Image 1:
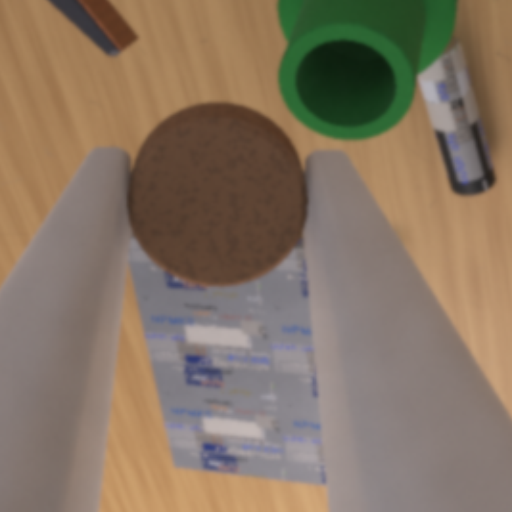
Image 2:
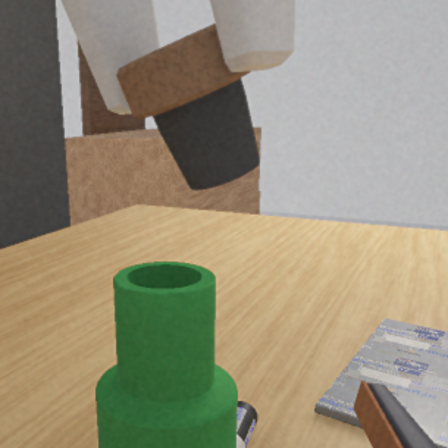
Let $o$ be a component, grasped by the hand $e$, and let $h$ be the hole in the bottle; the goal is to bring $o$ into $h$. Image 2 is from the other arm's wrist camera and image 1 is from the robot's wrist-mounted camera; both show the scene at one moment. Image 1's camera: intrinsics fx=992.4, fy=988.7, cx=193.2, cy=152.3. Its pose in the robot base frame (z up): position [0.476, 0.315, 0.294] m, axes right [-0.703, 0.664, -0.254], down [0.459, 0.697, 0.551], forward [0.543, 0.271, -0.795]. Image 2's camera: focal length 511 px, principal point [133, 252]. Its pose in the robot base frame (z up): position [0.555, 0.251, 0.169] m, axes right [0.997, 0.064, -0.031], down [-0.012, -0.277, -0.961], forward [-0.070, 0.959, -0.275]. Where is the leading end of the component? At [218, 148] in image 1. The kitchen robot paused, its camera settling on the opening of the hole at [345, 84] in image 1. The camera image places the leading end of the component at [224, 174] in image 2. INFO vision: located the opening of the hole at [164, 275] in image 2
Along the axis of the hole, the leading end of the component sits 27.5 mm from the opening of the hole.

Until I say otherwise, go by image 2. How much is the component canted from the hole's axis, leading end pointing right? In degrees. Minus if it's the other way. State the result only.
21
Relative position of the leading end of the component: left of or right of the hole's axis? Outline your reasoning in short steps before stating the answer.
Leading end at [224, 174], hole at [164, 275]
Gap along the axis ≈ 27.5 mm
Pushed straight in, it lands at [222, 292]
Its miss has a component of 58.1 px right
Scale that way ≈ 4.09 px/mm
Offset = 58.1 / 4.09 = 14.2 mm
Answer: Right
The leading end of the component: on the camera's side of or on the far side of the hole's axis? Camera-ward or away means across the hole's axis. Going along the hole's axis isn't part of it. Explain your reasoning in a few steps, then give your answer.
Image 2: leading end at [224, 174], hole at [164, 275]
Image 1: leading end at [218, 148], hole at [345, 84]
Let g be the gap along the axis, d the offset away from image 2's camera, and s the offset to the right in image 2
s ≈ 14.2 mm
In image 2 it looks 22.0 mm out along the axis: 0.95 g + 0.32 d - 0.02 s = 22.0
In image 1 it looks -18.5 mm across the axis (right is positive): 0.75 d - 0.66 s = -18.5
Solving: g = 27.6 mm, d = -12.2 mm
Answer: Camera's side
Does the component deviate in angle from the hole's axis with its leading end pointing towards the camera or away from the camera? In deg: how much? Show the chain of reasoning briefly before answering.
If it were straight, the component would be seen about 83° from end-on
It's seen about 77° from end-on
Its rear end leans 83 - 77 = 6° towards the camera, so its leading end points away from the camera
Answer: Away, 6°
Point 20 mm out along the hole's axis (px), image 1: [330, 140]
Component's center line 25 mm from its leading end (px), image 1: [217, 197]
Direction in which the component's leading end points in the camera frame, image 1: [0.03, -0.30, 0.95]
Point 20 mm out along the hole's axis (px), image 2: [163, 199]
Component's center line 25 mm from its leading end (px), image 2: [182, 62]
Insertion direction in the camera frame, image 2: [0.03, 0.96, 0.28]
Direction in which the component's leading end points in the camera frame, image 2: [0.39, 0.87, 0.29]
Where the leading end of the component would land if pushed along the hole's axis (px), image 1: [250, 72]
